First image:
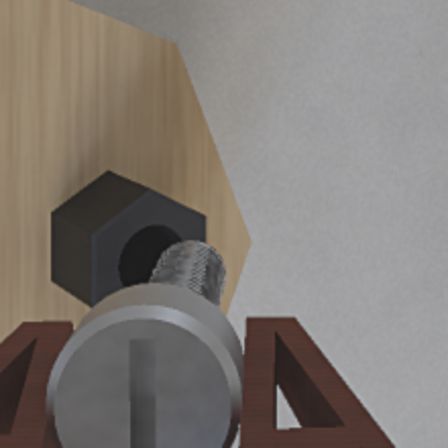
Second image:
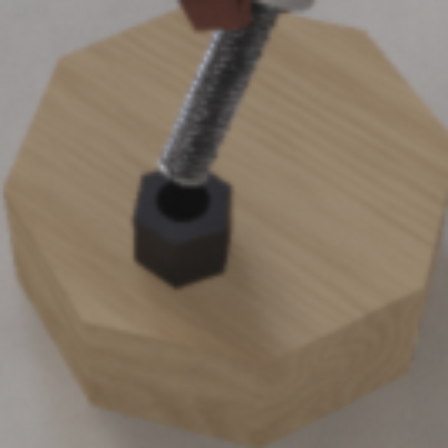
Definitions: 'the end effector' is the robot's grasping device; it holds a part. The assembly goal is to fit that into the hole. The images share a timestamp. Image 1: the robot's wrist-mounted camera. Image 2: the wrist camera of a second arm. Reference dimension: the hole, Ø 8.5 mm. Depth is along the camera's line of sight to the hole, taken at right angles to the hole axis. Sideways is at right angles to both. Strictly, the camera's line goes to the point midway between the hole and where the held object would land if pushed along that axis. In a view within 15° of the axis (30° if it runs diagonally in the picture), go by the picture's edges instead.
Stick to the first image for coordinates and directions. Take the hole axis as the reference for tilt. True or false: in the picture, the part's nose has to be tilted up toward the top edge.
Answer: False
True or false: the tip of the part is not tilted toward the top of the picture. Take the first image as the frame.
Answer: False
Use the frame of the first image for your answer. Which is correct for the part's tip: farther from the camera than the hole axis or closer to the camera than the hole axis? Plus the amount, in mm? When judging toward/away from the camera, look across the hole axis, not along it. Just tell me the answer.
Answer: farther, 0.4 mm
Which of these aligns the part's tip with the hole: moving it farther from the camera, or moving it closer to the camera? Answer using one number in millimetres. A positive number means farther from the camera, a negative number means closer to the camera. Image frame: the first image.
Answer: -0.4
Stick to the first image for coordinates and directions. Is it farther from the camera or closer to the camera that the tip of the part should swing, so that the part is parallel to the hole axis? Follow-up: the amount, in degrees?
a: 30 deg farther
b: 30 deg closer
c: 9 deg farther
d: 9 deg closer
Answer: b
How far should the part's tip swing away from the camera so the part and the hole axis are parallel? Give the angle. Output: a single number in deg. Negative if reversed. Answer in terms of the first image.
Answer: -30
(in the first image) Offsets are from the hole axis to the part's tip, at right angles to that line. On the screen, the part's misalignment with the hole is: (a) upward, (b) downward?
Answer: (a) upward
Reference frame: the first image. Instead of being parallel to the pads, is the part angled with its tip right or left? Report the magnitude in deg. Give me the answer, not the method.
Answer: 0 deg
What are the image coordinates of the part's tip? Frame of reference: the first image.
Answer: (190, 275)
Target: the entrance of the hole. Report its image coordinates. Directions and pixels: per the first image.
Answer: (152, 261)
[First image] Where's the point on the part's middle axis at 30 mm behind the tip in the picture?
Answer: (158, 365)
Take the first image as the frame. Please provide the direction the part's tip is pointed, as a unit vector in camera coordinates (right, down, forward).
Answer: [-0.03, 0.03, 1.00]
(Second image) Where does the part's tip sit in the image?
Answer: (181, 172)
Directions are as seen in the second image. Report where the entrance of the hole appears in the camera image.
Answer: (182, 200)
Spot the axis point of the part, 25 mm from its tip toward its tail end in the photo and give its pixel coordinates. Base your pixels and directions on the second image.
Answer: (244, 29)
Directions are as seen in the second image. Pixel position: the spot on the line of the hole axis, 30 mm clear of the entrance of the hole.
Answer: (181, 73)
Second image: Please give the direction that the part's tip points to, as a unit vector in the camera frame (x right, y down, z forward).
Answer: [-0.37, 0.83, 0.41]
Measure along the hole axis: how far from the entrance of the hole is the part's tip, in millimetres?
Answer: 8.0 mm
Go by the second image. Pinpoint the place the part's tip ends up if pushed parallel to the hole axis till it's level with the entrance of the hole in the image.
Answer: (181, 203)
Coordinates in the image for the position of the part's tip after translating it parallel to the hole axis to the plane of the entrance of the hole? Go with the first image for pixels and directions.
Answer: (157, 258)
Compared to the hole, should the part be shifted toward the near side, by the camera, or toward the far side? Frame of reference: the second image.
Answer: Toward the far side, 0.7 mm.
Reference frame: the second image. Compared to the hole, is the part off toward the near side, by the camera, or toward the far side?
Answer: Toward the near side, 0.7 mm.
